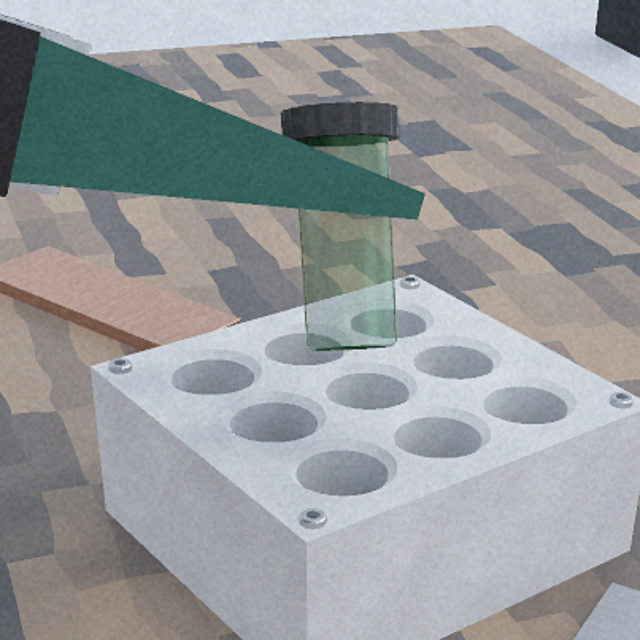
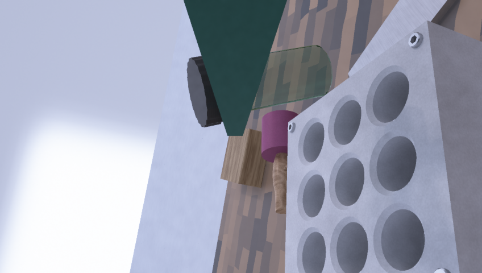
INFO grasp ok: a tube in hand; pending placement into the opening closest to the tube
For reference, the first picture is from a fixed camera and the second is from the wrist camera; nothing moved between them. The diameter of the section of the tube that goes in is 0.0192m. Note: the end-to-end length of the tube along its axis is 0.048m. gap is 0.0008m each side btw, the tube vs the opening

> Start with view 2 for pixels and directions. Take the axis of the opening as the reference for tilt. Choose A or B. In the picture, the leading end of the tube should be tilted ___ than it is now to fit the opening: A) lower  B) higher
A
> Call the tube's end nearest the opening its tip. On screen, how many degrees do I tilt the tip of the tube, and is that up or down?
24°, down
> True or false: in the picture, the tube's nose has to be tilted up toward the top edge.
False
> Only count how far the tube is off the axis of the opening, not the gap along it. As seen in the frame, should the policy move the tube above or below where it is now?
Below
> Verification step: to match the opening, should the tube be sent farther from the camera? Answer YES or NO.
NO
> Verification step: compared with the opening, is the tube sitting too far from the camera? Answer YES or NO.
YES
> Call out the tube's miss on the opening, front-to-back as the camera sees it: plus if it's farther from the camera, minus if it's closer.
+2 mm
